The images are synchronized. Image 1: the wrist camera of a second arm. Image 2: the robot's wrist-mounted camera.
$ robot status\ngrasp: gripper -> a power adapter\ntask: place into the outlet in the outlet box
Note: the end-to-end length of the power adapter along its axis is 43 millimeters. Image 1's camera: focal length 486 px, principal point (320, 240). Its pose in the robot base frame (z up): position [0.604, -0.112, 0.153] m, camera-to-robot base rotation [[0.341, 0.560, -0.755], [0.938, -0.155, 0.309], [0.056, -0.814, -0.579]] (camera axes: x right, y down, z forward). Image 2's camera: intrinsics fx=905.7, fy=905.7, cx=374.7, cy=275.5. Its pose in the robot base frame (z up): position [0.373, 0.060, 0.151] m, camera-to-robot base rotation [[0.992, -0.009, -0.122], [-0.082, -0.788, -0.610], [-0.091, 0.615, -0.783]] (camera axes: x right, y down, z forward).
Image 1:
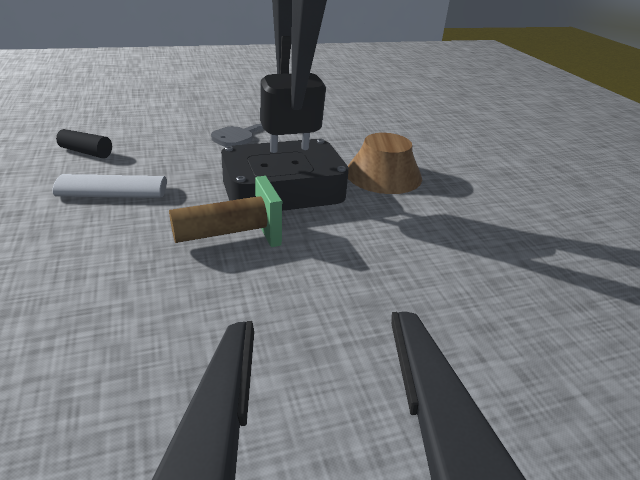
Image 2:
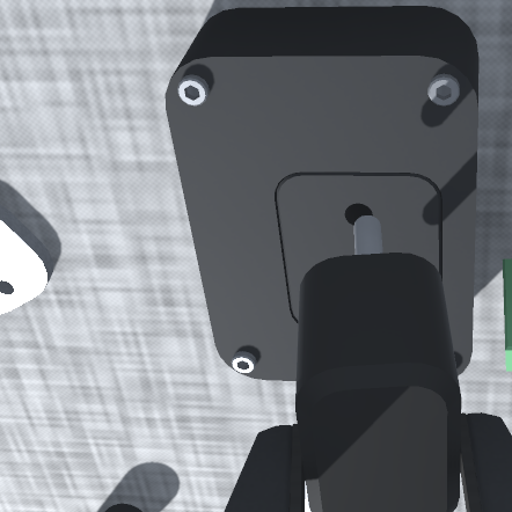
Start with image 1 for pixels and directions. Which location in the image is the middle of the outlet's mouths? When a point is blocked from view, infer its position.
(280, 163)
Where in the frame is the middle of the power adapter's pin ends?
(289, 150)
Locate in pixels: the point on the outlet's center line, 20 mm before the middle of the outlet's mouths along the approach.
(280, 132)
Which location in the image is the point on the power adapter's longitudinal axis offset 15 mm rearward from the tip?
(290, 127)
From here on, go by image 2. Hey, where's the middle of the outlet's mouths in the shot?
(361, 258)
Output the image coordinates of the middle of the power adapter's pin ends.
(370, 270)
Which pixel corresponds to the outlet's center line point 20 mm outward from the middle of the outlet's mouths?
(349, 331)
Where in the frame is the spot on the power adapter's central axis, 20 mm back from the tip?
(375, 350)
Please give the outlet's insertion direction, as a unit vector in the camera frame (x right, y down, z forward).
[0.09, -0.62, 0.78]
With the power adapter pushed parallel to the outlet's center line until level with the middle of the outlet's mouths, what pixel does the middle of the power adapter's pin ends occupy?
(375, 237)
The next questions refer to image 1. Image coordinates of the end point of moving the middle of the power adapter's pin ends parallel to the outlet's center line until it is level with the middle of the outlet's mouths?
(289, 165)
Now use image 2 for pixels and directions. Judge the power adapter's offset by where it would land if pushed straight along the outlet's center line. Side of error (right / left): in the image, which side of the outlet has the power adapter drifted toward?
Right
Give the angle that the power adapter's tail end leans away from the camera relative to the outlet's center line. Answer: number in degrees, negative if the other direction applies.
-1
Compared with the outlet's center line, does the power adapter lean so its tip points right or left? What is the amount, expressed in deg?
8° left
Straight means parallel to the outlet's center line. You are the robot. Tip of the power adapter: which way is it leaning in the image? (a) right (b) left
b
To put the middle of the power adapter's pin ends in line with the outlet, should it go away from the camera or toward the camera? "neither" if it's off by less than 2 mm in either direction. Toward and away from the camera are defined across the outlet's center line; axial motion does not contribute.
Away
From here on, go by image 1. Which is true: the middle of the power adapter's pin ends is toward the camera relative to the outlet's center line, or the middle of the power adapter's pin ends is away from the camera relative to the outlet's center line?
Toward
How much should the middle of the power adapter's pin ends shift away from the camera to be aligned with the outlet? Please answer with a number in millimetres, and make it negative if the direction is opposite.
1.3
